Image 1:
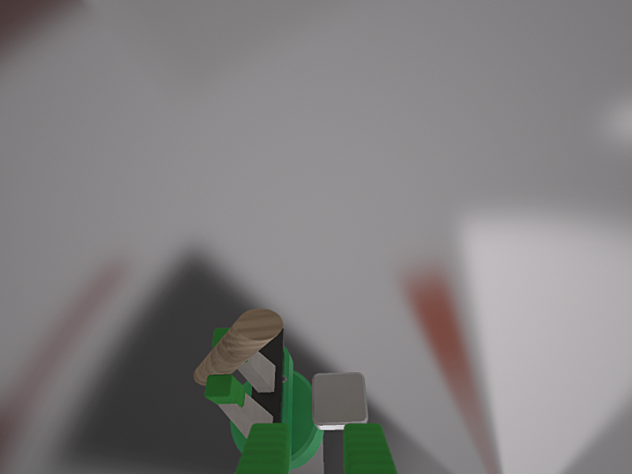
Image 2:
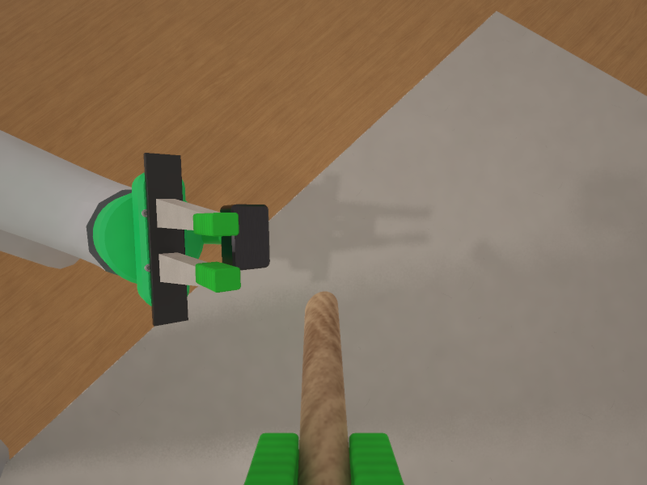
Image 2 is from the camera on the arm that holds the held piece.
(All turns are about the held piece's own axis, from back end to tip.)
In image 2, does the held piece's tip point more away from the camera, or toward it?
away
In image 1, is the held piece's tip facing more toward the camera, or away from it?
toward
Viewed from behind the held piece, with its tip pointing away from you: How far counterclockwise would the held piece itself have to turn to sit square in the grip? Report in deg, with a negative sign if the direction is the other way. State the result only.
+14
